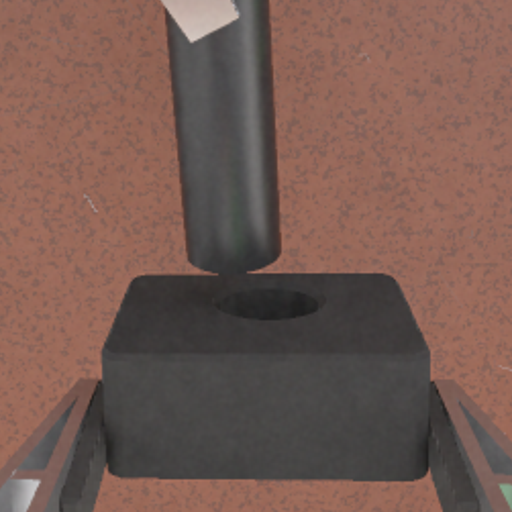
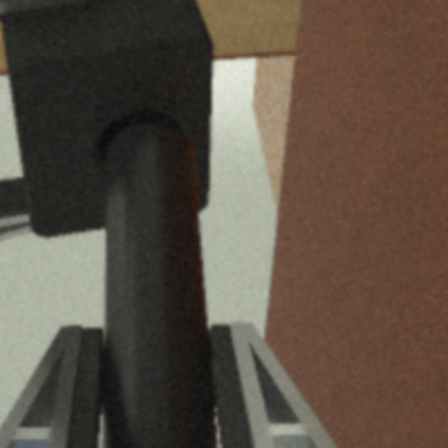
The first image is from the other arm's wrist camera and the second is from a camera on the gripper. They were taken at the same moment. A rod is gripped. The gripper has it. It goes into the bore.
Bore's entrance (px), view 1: (268, 298)
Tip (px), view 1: (233, 251)
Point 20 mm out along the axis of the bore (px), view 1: (266, 158)
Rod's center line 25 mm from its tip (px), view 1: (221, 78)
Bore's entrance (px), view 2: (142, 146)
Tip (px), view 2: (150, 155)
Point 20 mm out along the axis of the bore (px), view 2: (168, 242)
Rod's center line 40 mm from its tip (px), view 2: (157, 386)
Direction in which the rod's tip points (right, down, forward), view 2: [0.01, -0.62, 0.78]
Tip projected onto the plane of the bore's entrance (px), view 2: (141, 124)
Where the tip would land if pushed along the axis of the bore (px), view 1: (234, 298)
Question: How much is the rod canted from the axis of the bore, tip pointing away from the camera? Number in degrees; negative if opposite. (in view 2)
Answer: 3.8
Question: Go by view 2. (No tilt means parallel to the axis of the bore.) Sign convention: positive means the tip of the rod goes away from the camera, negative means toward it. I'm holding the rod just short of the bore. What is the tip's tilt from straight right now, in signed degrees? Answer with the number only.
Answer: 3.8
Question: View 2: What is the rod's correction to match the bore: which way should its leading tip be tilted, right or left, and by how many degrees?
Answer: Left, 9.6 degrees
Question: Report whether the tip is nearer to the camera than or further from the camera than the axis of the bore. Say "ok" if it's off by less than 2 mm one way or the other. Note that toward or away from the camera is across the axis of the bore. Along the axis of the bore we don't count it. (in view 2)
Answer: Nearer
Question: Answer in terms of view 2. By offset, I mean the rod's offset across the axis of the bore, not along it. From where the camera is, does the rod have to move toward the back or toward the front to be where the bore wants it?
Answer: back
